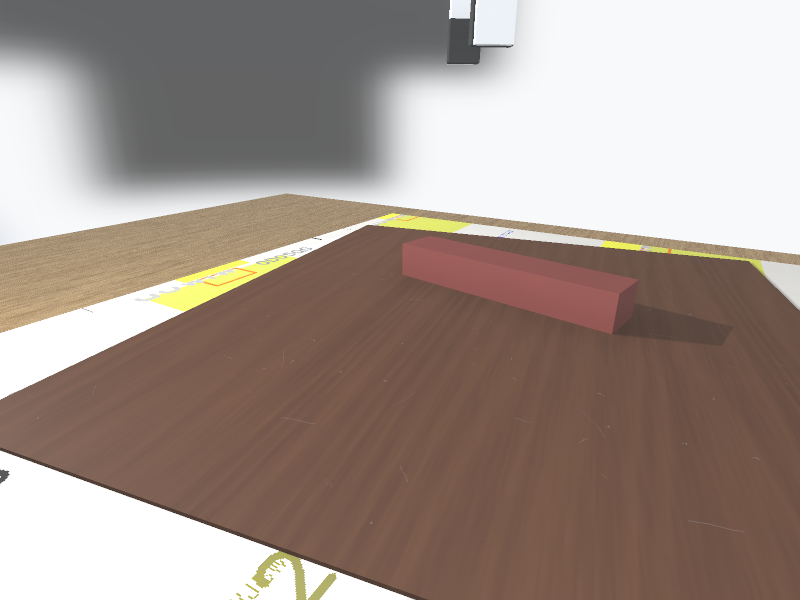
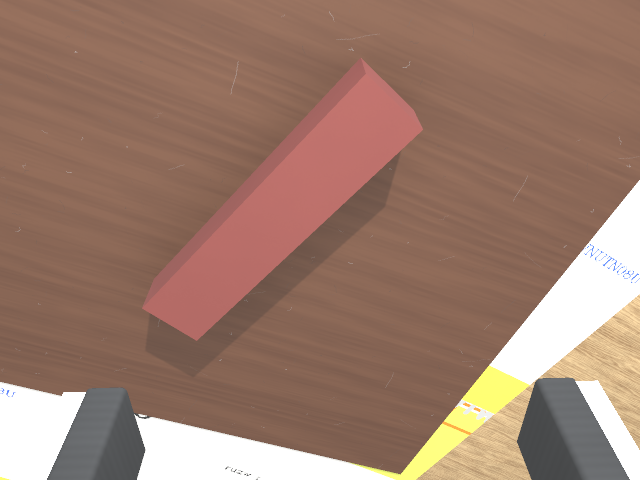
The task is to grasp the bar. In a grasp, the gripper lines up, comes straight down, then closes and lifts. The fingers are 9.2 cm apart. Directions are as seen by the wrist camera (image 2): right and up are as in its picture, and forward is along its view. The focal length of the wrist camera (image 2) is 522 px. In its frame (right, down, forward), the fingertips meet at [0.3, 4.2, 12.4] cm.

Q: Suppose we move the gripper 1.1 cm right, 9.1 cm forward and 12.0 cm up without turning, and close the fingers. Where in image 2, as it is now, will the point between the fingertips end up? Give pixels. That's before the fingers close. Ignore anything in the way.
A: [352, 50]

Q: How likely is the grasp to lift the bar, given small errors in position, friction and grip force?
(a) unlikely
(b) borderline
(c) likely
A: a

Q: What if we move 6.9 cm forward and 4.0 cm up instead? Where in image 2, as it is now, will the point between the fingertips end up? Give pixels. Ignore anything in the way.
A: [327, 246]
